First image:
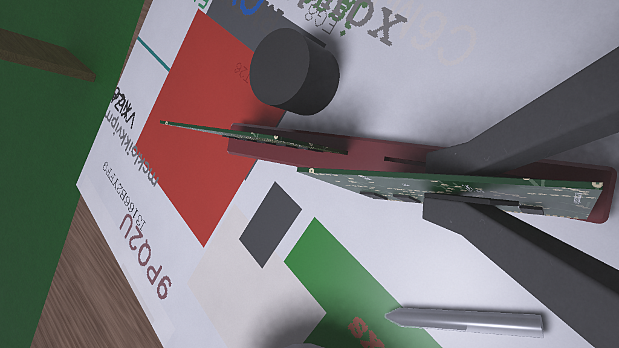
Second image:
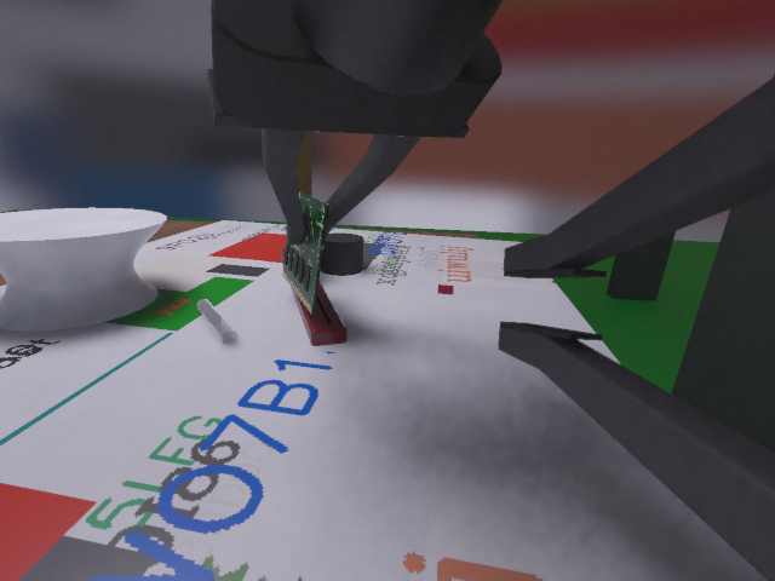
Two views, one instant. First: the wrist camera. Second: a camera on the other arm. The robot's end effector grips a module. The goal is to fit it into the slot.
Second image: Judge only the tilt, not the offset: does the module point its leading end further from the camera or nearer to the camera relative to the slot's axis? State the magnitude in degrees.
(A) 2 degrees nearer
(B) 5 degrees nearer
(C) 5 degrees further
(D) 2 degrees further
A
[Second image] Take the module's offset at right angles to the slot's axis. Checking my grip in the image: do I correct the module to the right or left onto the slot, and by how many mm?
Right, 14.0 mm
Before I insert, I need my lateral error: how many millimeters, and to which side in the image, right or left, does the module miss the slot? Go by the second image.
14.0 mm, left
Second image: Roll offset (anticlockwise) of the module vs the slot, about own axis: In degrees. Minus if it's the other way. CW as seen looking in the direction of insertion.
6
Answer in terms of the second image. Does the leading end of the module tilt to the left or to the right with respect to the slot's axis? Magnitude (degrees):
Left, 8 degrees
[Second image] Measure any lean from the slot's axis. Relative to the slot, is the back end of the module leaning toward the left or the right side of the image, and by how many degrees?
Toward the right side, 8 degrees
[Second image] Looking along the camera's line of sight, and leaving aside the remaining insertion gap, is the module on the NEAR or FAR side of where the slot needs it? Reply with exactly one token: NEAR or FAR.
NEAR
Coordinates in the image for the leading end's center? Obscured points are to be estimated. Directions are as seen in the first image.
(464, 205)
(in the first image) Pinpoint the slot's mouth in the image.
(471, 171)
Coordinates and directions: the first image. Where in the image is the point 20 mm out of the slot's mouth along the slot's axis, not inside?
(460, 168)
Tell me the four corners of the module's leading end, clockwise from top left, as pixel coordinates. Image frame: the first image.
(377, 195), (580, 214), (580, 218), (377, 199)
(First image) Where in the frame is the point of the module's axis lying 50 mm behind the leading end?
(427, 183)
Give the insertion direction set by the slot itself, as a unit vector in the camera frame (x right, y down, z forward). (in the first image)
[0.57, 0.06, 0.82]
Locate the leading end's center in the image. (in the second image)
(296, 292)
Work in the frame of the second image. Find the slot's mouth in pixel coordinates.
(318, 300)
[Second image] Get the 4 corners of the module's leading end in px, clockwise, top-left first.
(282, 275), (284, 275), (313, 314), (310, 314)
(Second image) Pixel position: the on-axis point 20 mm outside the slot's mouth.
(317, 271)
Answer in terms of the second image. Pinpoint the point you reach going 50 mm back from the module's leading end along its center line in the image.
(305, 215)
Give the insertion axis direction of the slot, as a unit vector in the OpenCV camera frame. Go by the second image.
[-0.04, 0.95, 0.32]
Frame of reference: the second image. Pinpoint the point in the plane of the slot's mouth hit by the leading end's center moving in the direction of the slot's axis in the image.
(296, 302)
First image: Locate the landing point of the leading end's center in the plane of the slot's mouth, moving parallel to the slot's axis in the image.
(467, 205)
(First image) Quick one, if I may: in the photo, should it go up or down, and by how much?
Up, 14.2 mm
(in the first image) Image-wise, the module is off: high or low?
Low
